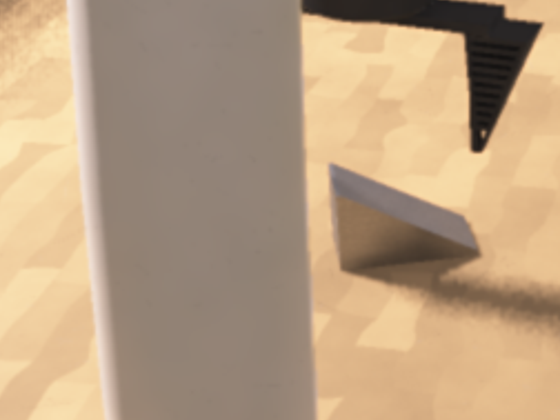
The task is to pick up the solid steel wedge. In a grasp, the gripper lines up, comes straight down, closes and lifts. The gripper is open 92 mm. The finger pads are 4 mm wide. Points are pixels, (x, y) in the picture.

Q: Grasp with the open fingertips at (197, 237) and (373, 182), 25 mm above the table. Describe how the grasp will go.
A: A finger catches its edge, and pushes it aside.
